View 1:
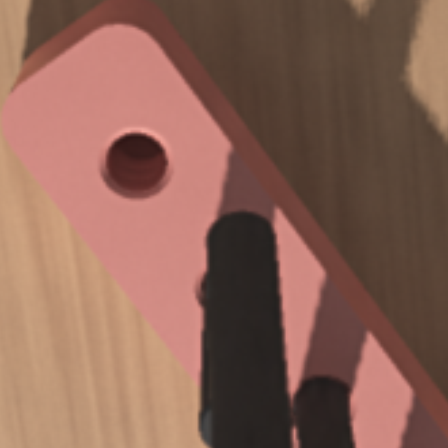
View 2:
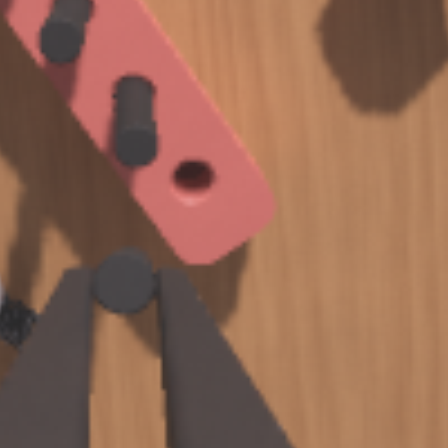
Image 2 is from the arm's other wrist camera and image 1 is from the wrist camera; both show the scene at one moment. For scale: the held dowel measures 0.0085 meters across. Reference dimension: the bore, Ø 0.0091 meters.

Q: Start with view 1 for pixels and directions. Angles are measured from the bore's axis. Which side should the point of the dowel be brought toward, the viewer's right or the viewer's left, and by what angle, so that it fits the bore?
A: The viewer's right, 3°
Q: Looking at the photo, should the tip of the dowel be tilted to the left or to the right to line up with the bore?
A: To the right.
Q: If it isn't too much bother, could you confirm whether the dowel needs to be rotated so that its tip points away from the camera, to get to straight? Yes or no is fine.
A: Yes
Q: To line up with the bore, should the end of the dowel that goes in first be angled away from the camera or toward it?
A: away
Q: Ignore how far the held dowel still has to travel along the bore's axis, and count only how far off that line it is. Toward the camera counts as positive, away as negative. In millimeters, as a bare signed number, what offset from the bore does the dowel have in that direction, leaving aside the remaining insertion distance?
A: 5.9
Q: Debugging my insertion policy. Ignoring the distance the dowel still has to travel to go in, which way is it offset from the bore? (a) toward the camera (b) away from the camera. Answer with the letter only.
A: a
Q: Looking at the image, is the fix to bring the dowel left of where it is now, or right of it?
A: The fix is to bring it left.
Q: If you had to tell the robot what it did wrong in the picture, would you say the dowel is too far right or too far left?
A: I'd say it's too far right.
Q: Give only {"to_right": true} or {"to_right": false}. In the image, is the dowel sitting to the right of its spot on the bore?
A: {"to_right": true}
